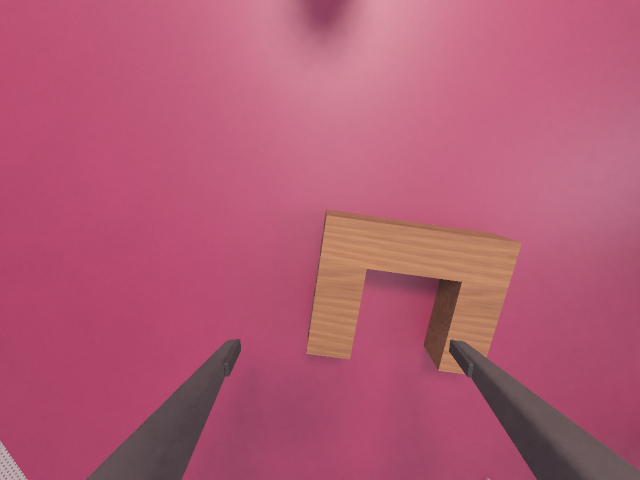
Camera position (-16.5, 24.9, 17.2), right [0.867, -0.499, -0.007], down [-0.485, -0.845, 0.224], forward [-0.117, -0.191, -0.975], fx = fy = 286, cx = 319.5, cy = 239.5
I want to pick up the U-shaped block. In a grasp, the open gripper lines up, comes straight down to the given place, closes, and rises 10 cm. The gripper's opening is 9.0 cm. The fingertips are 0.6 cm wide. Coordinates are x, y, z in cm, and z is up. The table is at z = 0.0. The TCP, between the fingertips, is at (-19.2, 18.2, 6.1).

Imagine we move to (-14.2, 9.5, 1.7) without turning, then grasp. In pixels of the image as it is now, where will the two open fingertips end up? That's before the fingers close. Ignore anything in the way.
(405, 376) and (550, 377)

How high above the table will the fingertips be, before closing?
1.7 cm

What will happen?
The fingers miss it, and close on air.
